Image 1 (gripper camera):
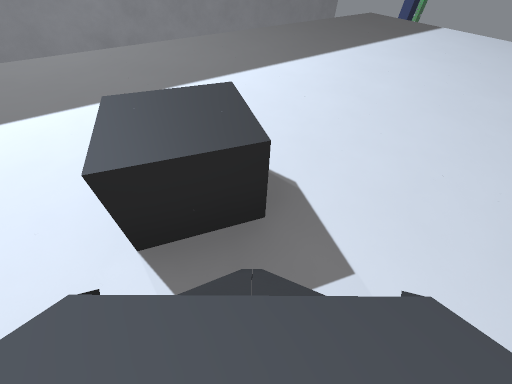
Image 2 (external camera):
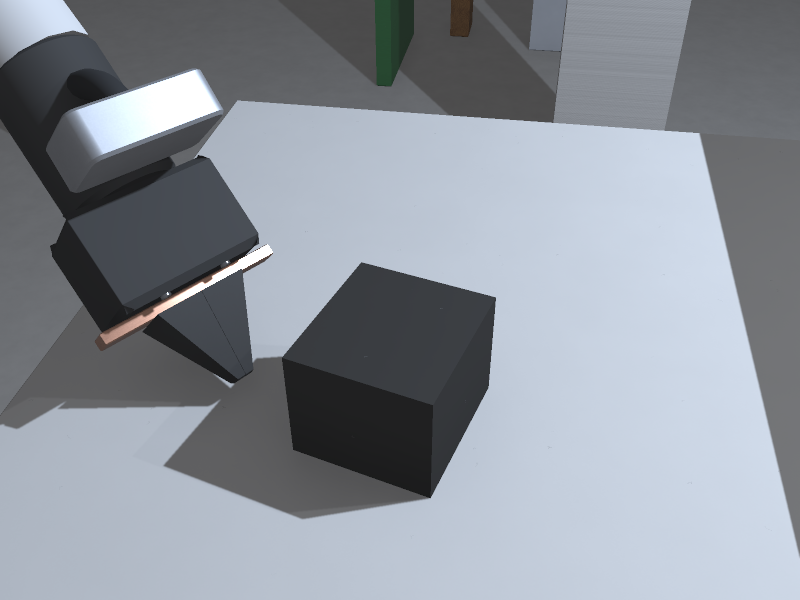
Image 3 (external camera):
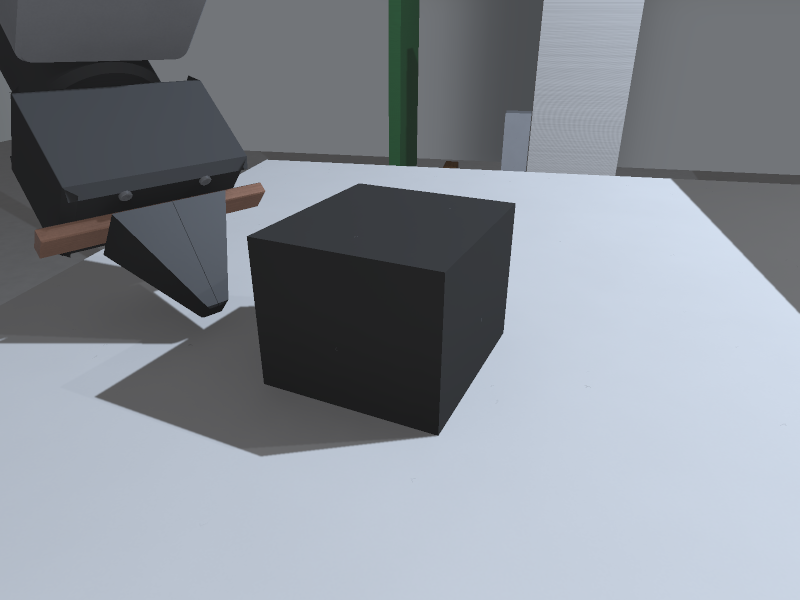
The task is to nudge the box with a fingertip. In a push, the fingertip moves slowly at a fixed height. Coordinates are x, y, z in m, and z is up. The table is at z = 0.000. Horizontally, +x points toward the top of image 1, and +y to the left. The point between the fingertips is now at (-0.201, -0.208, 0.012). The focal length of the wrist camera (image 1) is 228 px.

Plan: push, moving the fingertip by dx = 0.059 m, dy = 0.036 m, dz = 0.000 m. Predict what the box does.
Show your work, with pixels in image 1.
The push goes from (251, 278) to (197, 186).
In image 1, it goes mostly up.
The center of mass is at (187, 160). Projected to the push's height, it's at (193, 180).
The push's line passes through the center of mass.
Pushing up, through the center of mass, slides it with almost no turn.
Answer: It slides along with almost no turn.
